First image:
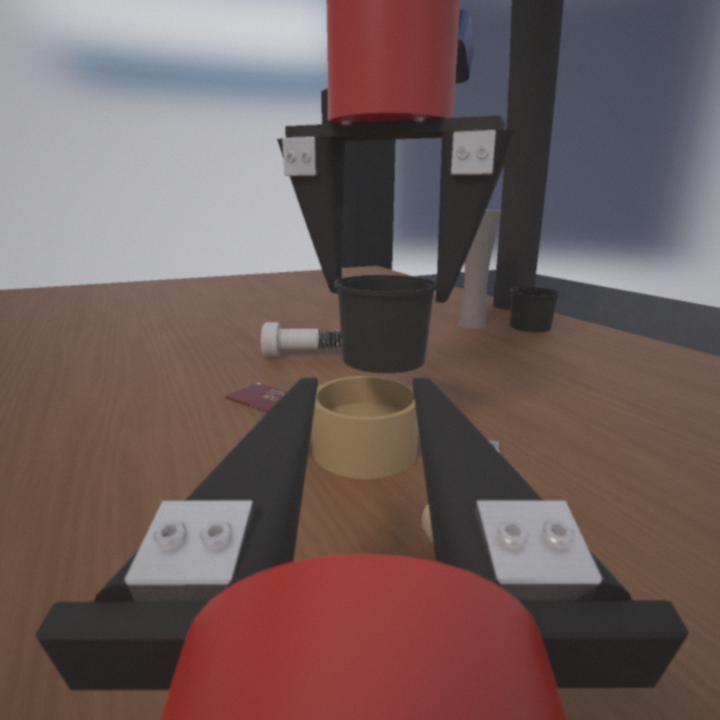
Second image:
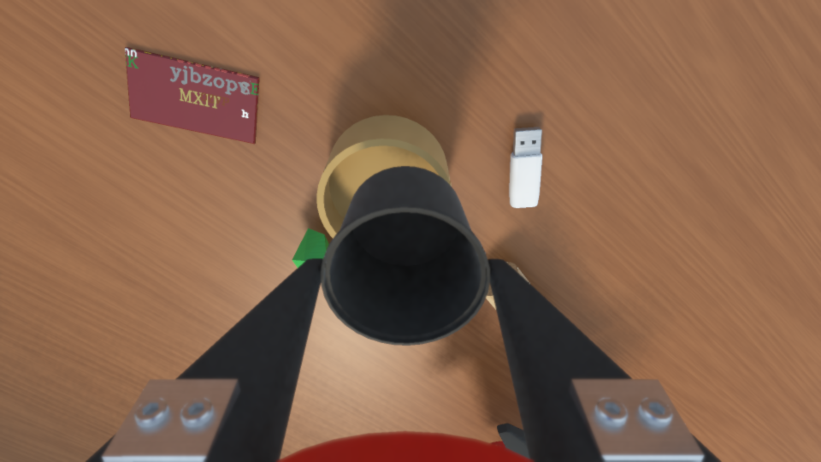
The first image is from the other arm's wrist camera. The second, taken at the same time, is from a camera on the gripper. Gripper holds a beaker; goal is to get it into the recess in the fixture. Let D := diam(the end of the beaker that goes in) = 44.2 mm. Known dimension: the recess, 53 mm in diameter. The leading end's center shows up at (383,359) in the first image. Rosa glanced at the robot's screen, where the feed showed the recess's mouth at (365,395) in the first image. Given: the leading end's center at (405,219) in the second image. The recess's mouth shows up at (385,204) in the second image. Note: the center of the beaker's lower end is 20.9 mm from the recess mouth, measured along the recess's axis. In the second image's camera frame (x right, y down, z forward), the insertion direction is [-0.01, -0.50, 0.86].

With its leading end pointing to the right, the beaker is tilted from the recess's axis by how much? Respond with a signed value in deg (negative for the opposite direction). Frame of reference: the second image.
0
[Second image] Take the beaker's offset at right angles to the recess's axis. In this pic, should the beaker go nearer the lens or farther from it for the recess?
Farther
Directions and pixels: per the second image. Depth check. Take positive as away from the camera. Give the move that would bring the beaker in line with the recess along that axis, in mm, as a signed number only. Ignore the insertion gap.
+4.7
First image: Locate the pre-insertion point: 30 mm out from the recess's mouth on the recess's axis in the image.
(365,343)
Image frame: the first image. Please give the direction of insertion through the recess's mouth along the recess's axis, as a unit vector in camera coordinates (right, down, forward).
[-0.01, 0.95, 0.31]
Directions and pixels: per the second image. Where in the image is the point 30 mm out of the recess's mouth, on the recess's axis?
(382,240)
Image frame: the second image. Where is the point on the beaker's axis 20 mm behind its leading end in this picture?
(405,246)
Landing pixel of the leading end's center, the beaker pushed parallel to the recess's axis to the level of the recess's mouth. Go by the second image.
(405,195)
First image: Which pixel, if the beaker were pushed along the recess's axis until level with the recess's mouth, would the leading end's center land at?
(383,394)
